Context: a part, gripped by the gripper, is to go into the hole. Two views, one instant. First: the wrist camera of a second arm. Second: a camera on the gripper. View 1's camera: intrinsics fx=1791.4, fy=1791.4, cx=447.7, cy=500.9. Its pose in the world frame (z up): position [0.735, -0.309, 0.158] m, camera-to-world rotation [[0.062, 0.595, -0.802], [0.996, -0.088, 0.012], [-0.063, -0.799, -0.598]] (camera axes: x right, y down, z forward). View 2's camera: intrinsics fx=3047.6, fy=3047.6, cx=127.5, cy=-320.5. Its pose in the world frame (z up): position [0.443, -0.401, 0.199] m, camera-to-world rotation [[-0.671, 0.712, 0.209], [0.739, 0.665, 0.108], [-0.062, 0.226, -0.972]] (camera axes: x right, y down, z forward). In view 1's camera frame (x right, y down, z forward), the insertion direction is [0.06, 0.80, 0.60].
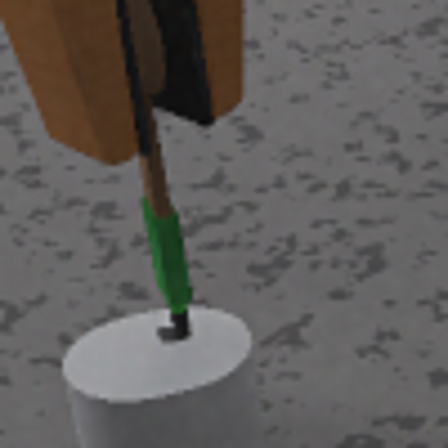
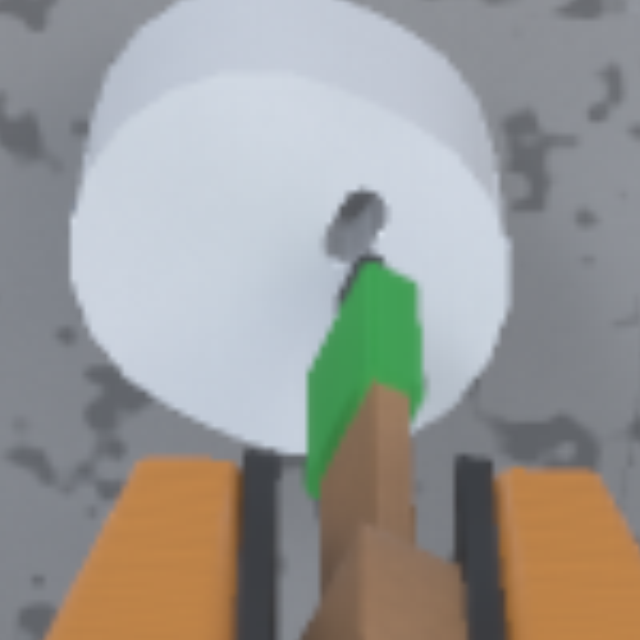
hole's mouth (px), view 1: (168, 334)
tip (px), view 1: (182, 332)
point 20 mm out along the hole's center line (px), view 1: (146, 217)
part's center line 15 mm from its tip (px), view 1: (166, 244)
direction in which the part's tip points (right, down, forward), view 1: [0.07, 0.80, 0.60]
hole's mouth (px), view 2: (355, 227)
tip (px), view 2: (362, 284)
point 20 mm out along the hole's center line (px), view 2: (359, 368)
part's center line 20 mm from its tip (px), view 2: (364, 430)
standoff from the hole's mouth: 1.4 mm
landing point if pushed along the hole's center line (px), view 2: (361, 275)
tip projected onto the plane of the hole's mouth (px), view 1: (183, 340)
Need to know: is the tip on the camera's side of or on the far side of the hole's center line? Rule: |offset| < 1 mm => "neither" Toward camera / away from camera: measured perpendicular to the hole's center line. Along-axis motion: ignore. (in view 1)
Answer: camera's side
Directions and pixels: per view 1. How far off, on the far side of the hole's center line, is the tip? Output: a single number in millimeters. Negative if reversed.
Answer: -2.4
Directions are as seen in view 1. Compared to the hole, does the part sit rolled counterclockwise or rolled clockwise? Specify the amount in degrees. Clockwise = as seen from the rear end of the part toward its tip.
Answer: 1° counterclockwise
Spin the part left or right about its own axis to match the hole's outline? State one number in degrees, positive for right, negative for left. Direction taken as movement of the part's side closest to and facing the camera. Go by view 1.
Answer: -1
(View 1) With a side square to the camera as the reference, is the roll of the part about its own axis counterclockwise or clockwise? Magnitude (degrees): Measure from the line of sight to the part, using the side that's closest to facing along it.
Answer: Hard to tell from this view: probably between 43° clockwise and 24° counterclockwise. I'd look again from closer, or from another side.
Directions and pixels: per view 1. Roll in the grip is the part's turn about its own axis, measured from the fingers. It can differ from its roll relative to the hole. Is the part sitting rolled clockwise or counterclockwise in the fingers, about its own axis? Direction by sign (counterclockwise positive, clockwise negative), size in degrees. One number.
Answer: -25
